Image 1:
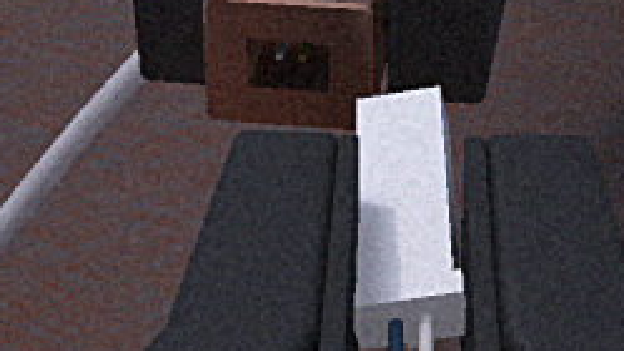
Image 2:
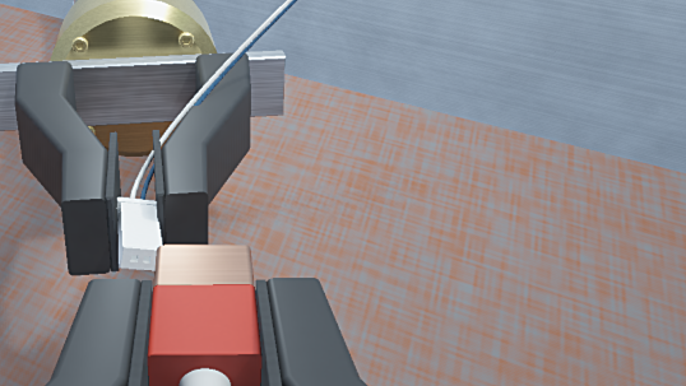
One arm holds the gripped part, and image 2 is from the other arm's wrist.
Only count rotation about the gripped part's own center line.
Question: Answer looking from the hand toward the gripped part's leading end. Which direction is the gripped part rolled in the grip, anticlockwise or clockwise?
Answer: anticlockwise
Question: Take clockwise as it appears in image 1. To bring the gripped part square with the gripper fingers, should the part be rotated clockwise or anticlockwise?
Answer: clockwise
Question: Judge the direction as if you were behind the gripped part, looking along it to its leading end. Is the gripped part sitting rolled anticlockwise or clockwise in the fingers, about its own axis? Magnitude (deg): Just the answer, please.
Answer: 11° anticlockwise
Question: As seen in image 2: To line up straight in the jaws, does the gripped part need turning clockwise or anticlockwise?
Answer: anticlockwise
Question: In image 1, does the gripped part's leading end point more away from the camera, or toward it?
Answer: away
